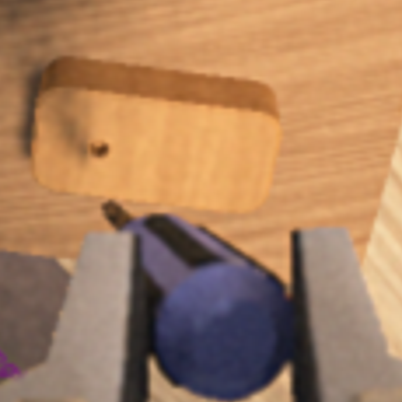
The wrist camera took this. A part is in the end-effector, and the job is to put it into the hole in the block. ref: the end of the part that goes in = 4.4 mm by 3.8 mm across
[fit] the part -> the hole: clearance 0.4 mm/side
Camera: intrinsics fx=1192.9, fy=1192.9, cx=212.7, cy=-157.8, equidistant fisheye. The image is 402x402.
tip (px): (110, 208)
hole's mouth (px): (98, 149)
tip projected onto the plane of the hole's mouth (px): (115, 139)
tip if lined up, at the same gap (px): (91, 219)
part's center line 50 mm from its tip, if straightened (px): (99, 363)

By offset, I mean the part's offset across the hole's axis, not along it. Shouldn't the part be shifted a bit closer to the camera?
No

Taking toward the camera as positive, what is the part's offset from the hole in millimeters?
3.5 mm

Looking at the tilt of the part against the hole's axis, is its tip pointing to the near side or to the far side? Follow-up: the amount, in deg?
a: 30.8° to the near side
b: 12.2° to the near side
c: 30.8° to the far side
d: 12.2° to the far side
c

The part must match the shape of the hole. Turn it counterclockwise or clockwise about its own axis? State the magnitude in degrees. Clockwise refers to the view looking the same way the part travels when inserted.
Unclear from this view: somewhere between 50.0° clockwise and 5.0° counterclockwise. A closer look or another angle would help.

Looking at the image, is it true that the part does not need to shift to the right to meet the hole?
Yes

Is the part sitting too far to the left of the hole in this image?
No

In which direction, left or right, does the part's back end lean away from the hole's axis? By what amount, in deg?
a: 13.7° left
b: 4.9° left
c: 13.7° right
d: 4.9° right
d

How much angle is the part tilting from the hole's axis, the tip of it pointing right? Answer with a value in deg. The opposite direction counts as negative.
-4.9
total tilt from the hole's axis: 31.2°
